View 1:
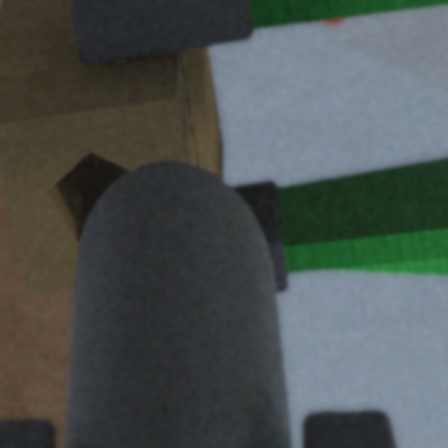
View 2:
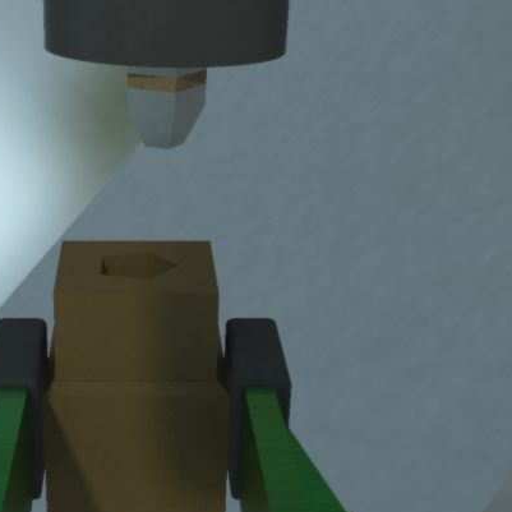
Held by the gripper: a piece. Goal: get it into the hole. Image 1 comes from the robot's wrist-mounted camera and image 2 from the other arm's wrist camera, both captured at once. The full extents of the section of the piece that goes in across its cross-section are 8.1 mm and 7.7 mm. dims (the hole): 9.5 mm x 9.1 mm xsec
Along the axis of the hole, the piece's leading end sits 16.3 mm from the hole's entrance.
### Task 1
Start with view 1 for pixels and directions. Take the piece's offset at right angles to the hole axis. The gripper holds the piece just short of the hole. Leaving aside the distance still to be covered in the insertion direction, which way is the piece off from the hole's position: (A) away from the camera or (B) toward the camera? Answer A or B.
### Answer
B

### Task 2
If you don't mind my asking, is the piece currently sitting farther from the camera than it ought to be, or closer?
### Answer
closer

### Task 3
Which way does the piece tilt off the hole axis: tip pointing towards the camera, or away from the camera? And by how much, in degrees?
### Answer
1 deg away

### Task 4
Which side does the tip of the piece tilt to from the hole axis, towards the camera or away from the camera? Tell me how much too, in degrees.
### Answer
1 deg away

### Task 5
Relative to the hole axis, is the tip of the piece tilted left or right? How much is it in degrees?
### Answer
2 deg left

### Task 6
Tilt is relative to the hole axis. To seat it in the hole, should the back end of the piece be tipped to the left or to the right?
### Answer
left

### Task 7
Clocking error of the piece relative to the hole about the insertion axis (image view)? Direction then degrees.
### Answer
CW 3 deg

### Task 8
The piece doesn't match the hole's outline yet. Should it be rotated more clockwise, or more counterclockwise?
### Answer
It should be rotated more counterclockwise.

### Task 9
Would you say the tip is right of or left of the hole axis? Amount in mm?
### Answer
7.1 mm right
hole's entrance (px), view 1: [99, 200]
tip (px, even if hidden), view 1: [174, 242]
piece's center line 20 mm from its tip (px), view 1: [177, 355]
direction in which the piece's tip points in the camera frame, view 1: [0.01, -0.57, 0.82]
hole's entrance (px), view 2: [136, 265]
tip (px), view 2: [162, 143]
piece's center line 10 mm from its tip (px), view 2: [164, 44]
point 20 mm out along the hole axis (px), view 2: [136, 90]
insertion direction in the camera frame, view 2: [0.00, 0.90, 0.44]
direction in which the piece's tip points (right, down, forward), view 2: [-0.01, 0.88, 0.47]
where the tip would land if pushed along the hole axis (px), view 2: [160, 290]
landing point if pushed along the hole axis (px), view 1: [178, 162]

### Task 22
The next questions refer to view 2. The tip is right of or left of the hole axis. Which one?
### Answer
right

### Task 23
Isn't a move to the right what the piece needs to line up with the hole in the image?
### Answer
No
